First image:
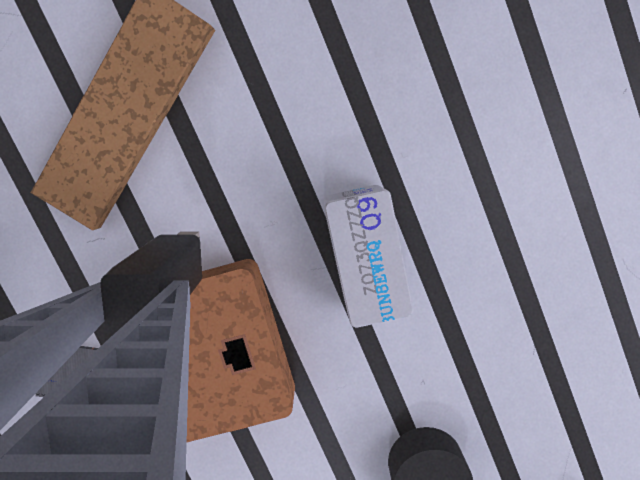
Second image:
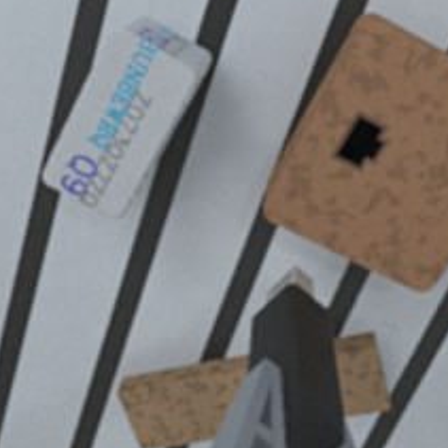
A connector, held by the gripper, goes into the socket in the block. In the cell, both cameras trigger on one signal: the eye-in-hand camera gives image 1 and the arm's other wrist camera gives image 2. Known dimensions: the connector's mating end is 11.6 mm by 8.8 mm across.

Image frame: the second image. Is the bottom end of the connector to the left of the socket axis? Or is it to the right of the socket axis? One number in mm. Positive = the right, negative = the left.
-22
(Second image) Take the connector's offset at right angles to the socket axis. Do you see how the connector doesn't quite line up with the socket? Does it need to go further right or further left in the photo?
It needs to go further right.
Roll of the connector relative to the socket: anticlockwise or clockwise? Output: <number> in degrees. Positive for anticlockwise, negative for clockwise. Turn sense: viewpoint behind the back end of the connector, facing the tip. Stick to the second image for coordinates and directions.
-15
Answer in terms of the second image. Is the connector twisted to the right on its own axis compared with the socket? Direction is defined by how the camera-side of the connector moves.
yes
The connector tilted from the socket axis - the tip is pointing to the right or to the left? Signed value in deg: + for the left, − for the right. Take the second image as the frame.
+2
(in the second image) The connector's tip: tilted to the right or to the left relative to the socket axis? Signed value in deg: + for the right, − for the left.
-2
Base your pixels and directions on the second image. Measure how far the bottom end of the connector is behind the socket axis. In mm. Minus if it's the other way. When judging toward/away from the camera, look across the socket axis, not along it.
+39
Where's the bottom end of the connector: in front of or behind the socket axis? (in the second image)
behind
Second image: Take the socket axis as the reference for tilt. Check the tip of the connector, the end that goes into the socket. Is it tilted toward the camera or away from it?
Away from it
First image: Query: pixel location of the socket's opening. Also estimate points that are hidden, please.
(238, 354)
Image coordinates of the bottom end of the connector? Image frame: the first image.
(191, 247)
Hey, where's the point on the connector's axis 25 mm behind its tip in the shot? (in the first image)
(170, 267)
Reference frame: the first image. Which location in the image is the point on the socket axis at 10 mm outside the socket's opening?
(233, 366)
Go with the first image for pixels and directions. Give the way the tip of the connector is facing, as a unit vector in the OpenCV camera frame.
[0.00, -0.23, 0.97]
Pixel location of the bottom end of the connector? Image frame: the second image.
(289, 285)
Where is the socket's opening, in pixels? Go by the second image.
(359, 142)
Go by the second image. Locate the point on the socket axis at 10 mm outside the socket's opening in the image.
(363, 155)
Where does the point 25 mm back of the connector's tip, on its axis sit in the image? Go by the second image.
(291, 340)
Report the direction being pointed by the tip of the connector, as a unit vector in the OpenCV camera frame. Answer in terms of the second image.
[-0.01, -0.30, 0.95]
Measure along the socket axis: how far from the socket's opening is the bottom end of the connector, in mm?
4 mm
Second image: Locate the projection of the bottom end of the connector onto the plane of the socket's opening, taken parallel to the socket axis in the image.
(289, 276)
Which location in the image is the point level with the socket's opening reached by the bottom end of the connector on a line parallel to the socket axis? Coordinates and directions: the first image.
(194, 244)
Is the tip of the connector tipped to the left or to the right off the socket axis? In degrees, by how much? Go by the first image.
0 degrees
